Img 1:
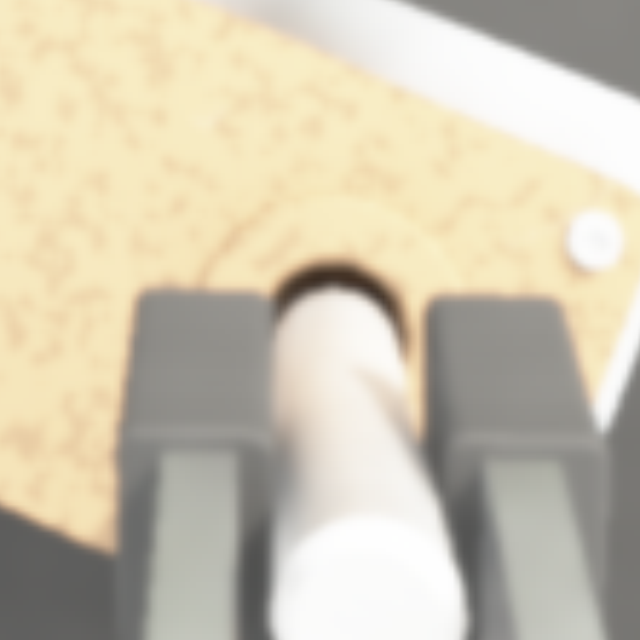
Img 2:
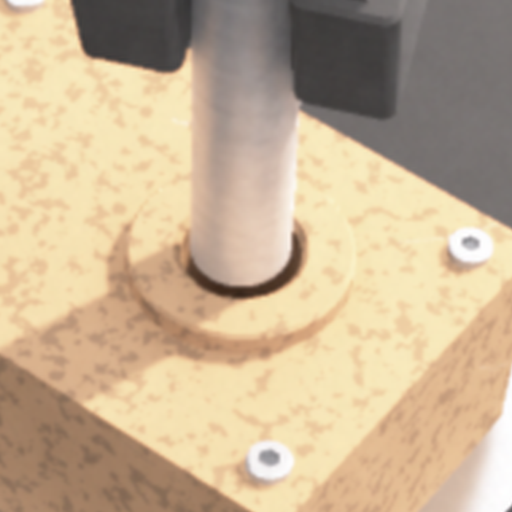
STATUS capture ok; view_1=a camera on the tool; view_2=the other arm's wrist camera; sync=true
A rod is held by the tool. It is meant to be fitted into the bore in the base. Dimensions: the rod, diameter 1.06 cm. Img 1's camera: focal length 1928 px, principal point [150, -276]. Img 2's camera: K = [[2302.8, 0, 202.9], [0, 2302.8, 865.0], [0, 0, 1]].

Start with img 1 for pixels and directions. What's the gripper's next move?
Tilt the rod's back end 3.5° up in the image, pivoting on its tip. Move the rod 1.0 mm up in the image. Then push it straight in.
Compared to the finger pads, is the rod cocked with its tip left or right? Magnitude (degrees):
0.2° right
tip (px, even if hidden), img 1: [334, 350]
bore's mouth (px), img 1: [332, 337]
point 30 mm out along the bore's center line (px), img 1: [345, 409]
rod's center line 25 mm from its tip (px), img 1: [344, 431]
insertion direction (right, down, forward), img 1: [0.06, 0.14, 0.99]
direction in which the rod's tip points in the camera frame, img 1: [0.06, 0.08, 0.99]
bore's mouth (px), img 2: [241, 247]
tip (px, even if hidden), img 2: [240, 252]
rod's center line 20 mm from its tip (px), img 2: [244, 117]
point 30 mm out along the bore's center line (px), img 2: [253, 23]
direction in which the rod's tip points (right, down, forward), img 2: [-0.01, 0.41, 0.91]
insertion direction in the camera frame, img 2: [-0.02, 0.47, 0.88]
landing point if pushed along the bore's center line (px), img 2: [240, 254]
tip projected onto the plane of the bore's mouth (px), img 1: [334, 349]
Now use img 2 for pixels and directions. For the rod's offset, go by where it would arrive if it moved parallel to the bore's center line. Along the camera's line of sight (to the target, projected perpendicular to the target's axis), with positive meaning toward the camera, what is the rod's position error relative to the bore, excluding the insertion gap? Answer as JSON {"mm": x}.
{"mm": 1.0}
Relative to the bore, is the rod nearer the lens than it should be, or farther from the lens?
Nearer
